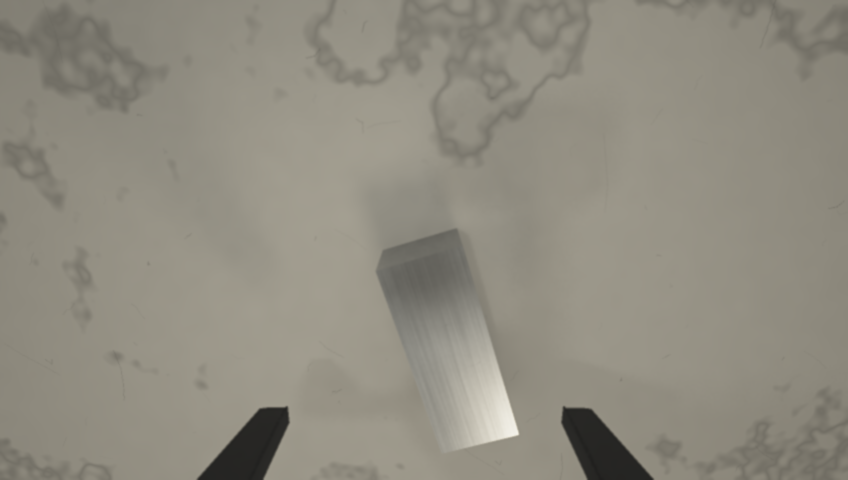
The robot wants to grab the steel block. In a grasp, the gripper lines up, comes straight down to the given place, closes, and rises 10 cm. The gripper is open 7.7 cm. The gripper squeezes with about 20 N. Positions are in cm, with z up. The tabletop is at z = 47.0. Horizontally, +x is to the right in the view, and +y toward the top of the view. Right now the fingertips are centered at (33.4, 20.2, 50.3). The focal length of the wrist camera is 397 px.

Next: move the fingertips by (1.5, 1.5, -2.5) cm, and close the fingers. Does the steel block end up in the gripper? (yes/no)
yes

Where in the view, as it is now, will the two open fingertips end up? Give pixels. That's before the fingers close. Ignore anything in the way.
(354, 324) and (585, 324)

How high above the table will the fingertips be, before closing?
0.8 cm

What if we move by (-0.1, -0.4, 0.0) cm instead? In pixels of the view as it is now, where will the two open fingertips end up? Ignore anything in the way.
(287, 427) and (557, 427)

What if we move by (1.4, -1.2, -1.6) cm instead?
(349, 411) and (582, 411)
